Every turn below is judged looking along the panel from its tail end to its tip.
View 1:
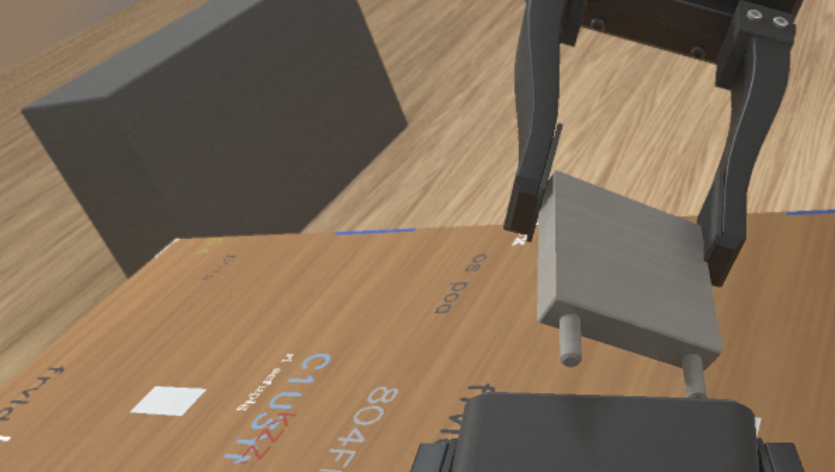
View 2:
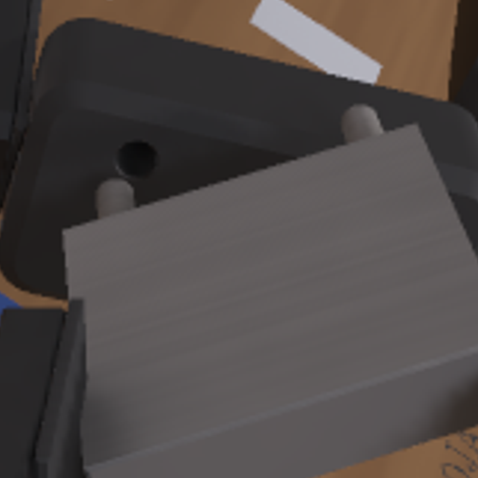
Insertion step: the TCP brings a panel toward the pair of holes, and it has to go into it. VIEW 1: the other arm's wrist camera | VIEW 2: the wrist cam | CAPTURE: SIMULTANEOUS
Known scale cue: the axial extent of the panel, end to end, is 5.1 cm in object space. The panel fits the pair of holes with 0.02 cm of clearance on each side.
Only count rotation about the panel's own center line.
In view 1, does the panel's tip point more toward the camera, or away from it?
toward
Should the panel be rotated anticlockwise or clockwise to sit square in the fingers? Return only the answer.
clockwise
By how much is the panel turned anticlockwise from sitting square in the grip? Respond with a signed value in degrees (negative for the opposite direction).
14.4
